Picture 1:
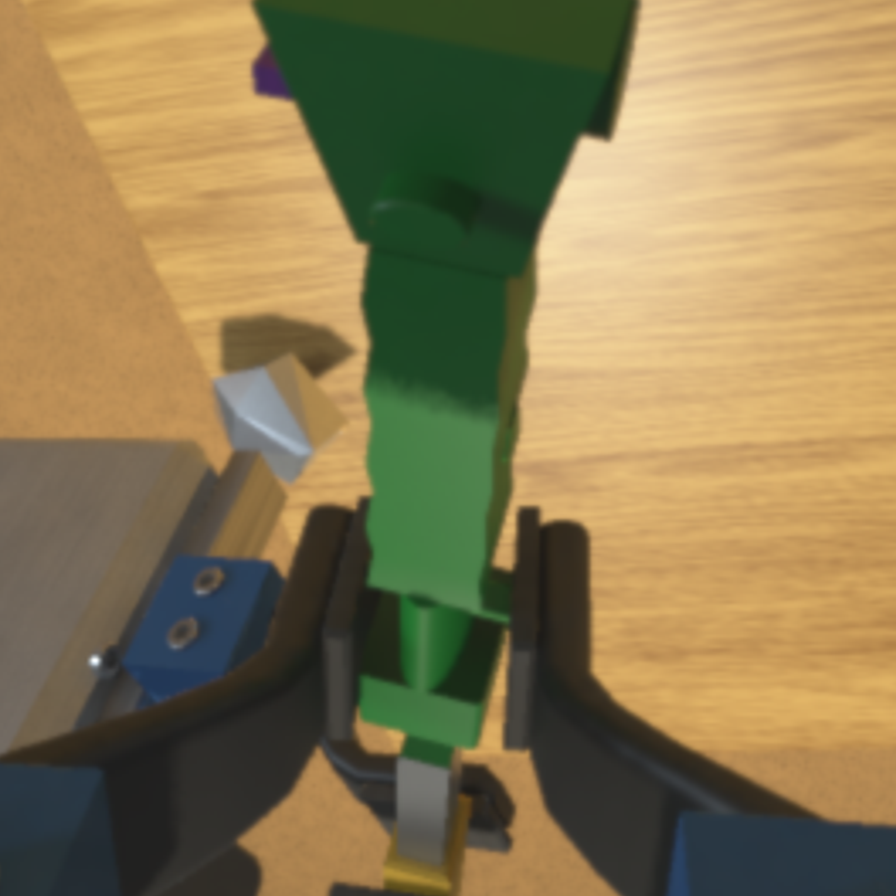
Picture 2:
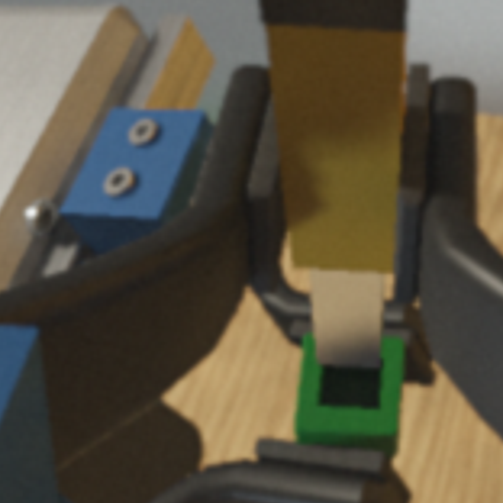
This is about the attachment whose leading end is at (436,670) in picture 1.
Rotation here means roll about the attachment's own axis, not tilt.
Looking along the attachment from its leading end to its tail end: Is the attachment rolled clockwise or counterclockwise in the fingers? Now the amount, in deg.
10° counterclockwise
